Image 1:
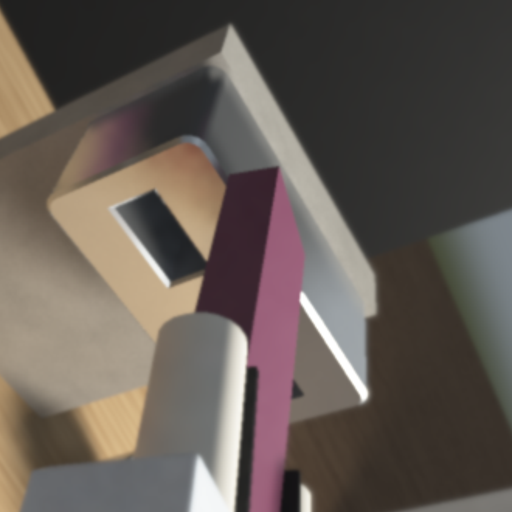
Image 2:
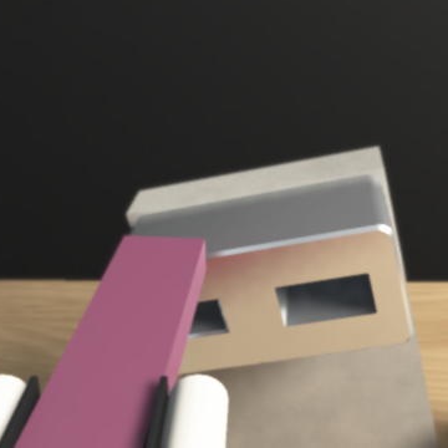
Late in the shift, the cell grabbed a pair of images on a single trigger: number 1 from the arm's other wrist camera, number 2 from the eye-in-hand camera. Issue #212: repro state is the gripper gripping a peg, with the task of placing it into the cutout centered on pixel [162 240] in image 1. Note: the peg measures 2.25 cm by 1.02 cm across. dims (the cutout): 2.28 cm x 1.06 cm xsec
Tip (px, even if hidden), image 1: (268, 213)
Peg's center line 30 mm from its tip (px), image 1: (251, 315)
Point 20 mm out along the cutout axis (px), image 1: (142, 302)
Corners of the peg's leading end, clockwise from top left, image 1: (233, 174), (277, 167), (301, 251), (260, 256)
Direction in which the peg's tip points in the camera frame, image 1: [0.13, -0.59, 0.80]
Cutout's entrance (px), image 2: (185, 321)
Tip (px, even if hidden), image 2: (166, 251)
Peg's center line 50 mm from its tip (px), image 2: (113, 387)
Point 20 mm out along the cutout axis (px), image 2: (170, 370)
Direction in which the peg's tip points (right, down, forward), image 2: [0.08, -0.35, 0.93]
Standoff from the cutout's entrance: 2 mm
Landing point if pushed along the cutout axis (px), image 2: (167, 247)
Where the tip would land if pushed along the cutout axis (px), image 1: (269, 208)
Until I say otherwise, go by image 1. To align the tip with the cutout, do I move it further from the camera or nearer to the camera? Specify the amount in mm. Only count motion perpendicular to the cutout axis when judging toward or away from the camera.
Further, 15 mm
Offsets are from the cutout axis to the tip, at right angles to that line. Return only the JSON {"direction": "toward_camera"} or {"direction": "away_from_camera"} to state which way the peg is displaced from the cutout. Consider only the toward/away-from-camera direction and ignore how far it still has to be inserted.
{"direction": "toward_camera"}
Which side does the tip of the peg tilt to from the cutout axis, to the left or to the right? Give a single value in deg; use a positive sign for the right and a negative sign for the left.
+0.7
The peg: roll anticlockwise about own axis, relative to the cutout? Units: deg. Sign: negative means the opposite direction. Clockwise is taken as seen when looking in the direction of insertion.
-13.6
